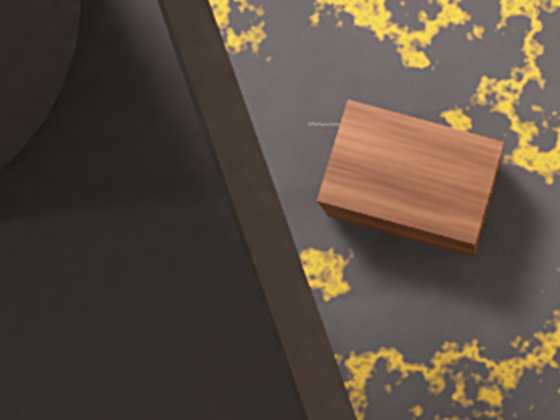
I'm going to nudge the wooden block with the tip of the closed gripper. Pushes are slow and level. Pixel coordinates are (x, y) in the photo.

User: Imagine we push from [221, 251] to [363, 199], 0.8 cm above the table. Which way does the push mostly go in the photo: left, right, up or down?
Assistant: right

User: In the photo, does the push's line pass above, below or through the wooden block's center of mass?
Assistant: Through it

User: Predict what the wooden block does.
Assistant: It slides along with almost no turn.
